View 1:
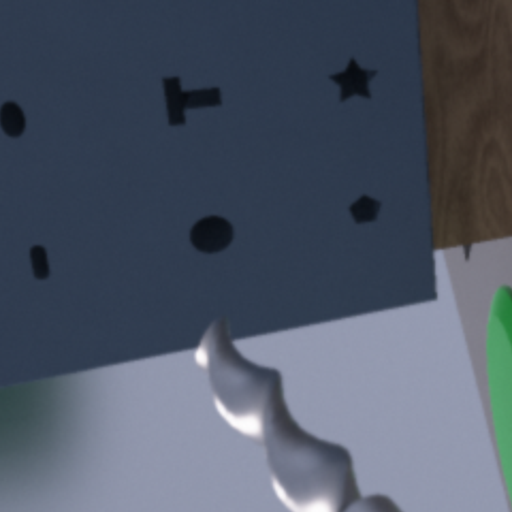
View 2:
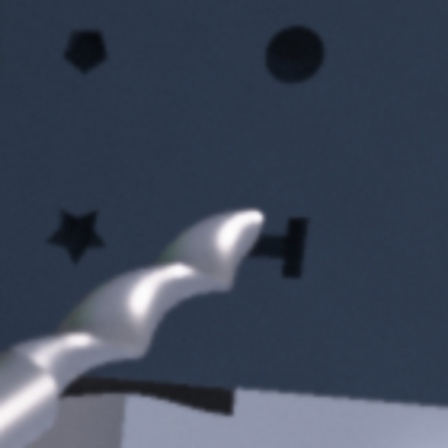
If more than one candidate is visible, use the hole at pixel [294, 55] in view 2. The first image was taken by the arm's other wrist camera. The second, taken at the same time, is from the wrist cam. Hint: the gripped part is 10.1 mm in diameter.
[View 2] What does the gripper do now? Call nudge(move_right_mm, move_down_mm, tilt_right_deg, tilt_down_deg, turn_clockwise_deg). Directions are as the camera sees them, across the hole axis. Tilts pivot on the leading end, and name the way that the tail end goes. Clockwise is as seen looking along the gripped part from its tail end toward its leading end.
nudge(6.7, -13.5, 22, -3, 0)
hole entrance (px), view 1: x=211, y=234
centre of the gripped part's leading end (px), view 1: x=213, y=342
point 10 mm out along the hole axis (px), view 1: x=208, y=252
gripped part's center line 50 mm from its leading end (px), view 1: x=333, y=496
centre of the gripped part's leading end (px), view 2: x=237, y=238
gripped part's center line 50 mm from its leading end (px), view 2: x=58, y=365
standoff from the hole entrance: 72.2 mm
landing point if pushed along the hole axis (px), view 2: x=247, y=125
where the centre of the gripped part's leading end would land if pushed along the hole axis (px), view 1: x=235, y=183
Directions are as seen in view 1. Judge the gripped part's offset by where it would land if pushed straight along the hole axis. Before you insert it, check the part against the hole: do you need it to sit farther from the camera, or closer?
Farther
